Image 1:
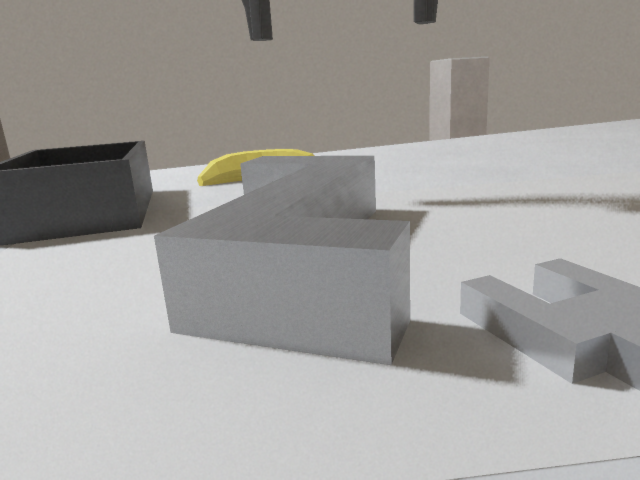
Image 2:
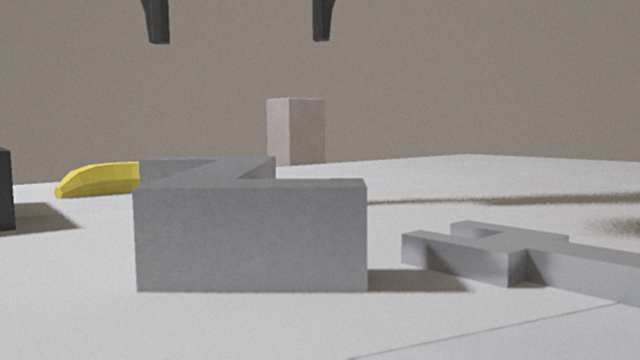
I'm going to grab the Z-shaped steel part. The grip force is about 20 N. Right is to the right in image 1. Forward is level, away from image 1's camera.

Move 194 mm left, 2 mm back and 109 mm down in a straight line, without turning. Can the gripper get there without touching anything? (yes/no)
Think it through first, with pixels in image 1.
Path of the gripper's tip: (337, 31) to (42, 236)
Height above the table: 103 mm to -7 mm
After 180 mm, a finger hits the tray at (11, 159).
Answer: no
